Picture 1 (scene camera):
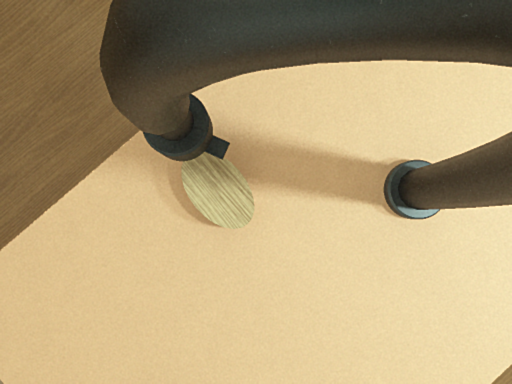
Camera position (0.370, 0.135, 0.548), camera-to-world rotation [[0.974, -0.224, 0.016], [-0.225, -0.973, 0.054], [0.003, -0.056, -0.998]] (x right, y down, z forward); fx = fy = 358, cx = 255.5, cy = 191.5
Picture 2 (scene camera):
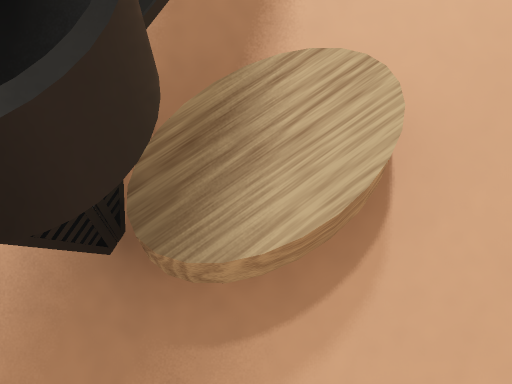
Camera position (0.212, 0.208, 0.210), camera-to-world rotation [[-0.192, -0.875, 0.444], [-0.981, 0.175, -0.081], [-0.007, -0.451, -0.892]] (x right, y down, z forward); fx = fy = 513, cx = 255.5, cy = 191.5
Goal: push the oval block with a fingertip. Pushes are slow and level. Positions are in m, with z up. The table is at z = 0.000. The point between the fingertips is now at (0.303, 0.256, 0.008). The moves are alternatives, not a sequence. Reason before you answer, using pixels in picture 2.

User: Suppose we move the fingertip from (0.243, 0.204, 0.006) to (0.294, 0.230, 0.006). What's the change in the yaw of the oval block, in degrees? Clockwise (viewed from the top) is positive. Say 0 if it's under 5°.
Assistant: Center of mass: (271, 159)
Path: (252, 357) to (169, 247)
Looking along the push, its line passes 0.058 m left of the center of mass.
Pushing on the left turns it clockwise.
Answer: 22

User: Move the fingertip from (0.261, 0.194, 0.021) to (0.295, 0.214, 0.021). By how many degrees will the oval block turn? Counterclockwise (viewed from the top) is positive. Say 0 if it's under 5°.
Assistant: Center of mass: (271, 159)
Path: (269, 299) to (204, 225)
Looking along the push, its line passes 0.044 m left of the center of mass.
Pushing on the left turns it clockwise.
Answer: -21

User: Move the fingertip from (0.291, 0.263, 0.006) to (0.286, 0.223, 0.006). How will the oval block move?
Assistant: Center of mass: (271, 159)
Path: (91, 269) to (189, 261)
Looking along the push, its line passes 0.042 m right of the center of mass.
Pushing on the right turns it counterclockwise.
Answer: It slides, and turns counterclockwise by about 15° (seen from above).
